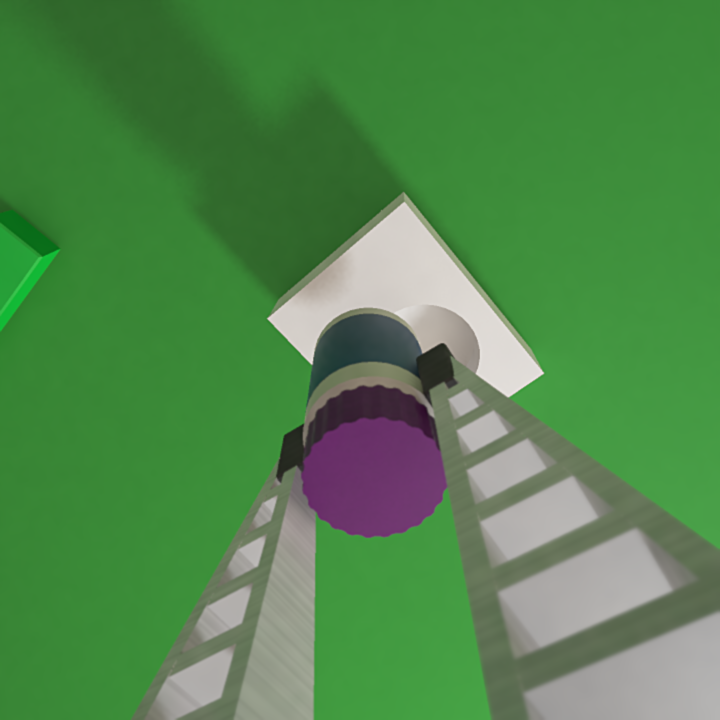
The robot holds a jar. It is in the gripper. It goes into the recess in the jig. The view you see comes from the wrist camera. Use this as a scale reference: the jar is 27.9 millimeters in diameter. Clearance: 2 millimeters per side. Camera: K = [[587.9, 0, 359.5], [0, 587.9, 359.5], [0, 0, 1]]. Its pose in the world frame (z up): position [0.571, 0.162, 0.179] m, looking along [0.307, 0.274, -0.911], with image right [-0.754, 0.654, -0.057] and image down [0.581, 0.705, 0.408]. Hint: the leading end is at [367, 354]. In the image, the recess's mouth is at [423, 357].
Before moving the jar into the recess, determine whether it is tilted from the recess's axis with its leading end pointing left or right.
left
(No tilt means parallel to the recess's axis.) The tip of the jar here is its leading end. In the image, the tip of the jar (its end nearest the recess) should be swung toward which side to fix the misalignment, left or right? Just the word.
right
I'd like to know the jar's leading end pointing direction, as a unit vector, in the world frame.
[0.04, -0.06, -1.00]
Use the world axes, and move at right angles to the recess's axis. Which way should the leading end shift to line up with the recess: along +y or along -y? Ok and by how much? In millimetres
15.0 mm +y
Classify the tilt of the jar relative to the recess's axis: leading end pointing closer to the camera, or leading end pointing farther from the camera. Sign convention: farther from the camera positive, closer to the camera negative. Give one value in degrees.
-1
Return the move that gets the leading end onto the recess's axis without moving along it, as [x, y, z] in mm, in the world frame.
[-7.5, 15.0, 0.0]
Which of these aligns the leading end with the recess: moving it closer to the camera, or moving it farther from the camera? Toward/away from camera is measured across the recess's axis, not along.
farther
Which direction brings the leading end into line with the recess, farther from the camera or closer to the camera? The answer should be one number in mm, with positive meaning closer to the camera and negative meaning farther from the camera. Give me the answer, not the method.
-6.8
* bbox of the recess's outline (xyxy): [368, 304, 479, 406]
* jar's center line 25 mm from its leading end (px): [370, 401]
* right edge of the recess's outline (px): [479, 357]
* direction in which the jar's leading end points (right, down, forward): [-0.01, -0.43, 0.90]
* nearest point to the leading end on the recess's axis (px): [425, 378]
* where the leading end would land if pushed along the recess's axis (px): [369, 335]
